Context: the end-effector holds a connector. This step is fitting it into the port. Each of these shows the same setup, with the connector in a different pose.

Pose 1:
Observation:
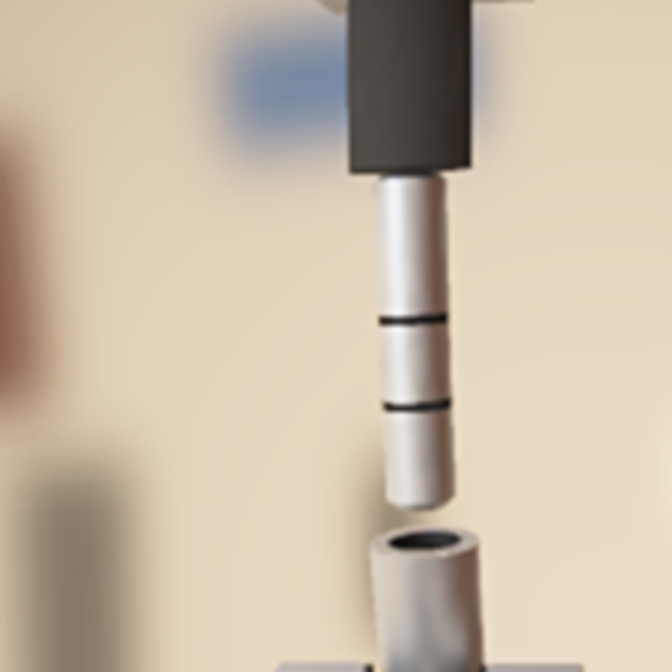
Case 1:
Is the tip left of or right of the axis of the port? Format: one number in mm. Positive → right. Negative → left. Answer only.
0.0
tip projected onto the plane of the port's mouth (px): (424, 541)

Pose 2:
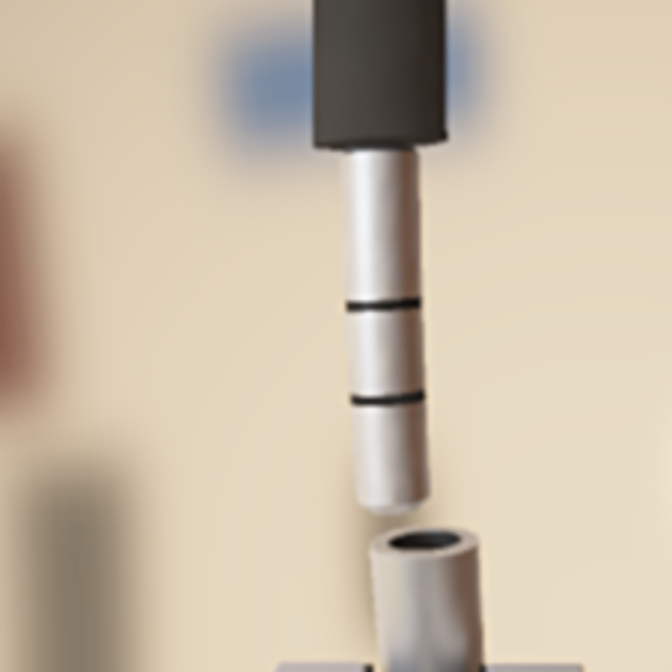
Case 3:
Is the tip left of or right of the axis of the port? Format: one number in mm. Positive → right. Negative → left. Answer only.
-2.5
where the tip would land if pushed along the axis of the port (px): (398, 565)

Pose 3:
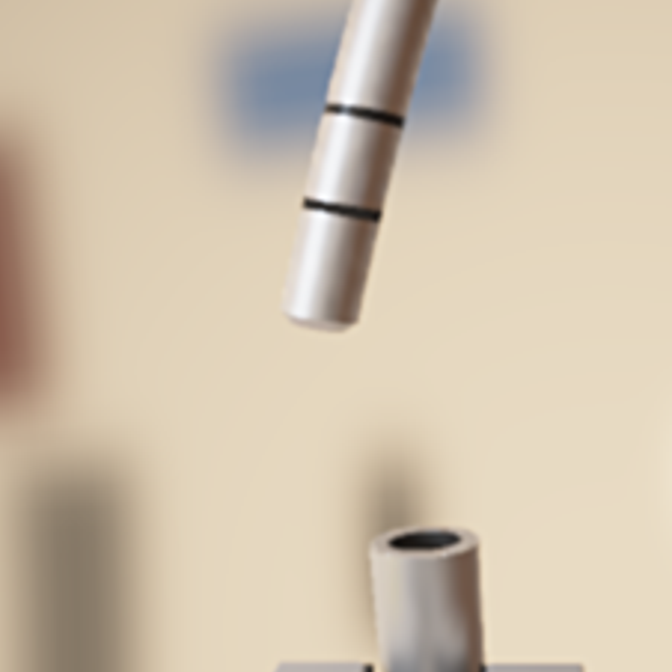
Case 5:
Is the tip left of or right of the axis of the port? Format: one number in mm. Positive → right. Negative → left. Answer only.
-8.0
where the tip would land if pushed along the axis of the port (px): (336, 575)

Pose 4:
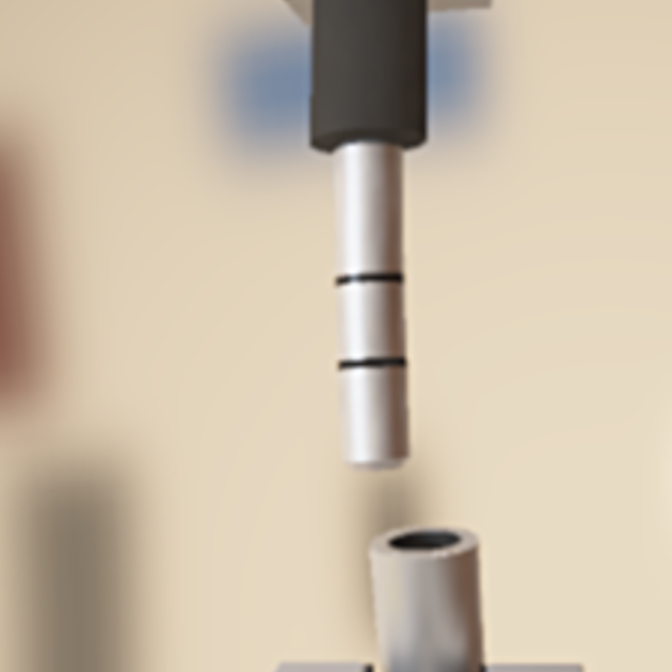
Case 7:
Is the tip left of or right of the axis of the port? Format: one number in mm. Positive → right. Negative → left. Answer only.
-3.9
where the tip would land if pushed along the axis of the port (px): (382, 541)

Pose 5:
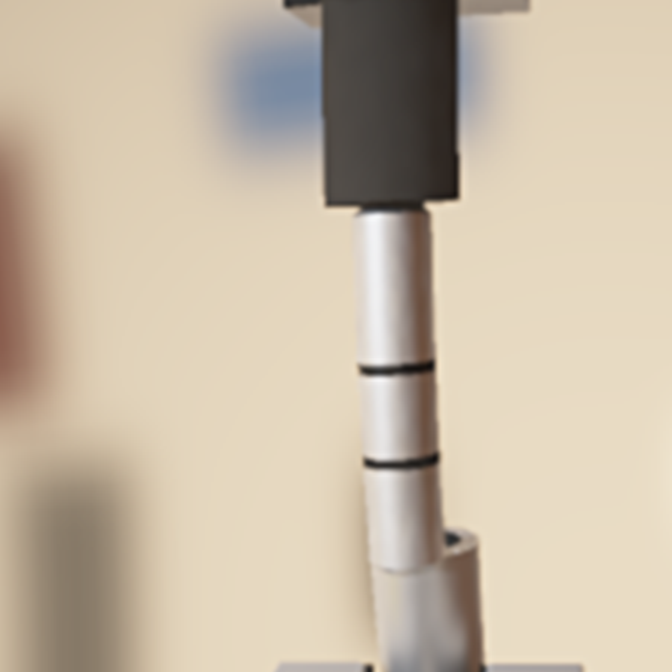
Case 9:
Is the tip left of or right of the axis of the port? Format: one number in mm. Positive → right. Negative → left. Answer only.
-1.6
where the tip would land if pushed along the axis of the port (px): (409, 569)

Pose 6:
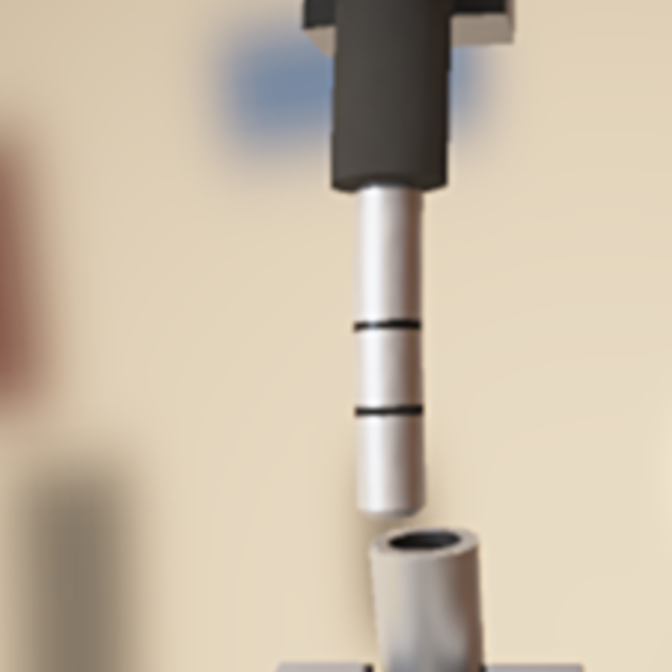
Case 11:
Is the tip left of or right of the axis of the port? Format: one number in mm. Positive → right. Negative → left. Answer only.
-2.8
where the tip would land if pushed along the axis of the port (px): (394, 544)

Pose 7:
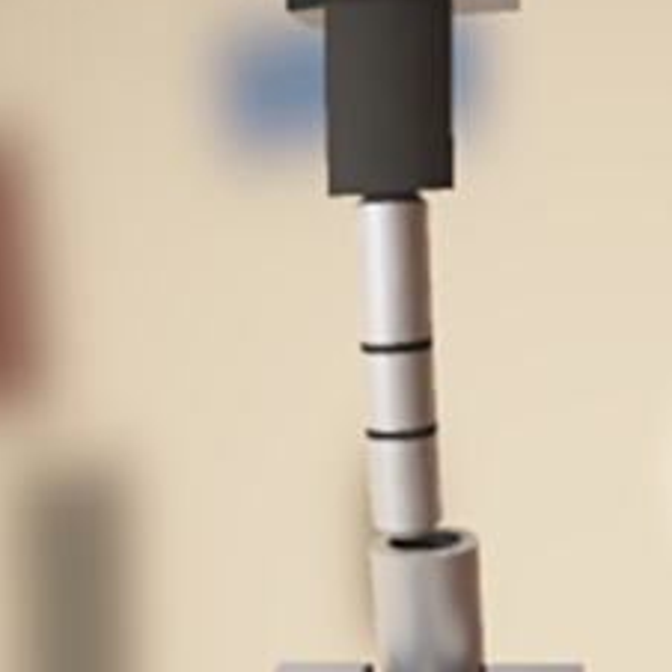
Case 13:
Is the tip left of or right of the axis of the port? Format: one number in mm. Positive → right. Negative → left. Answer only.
-1.4
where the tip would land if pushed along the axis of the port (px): (409, 544)
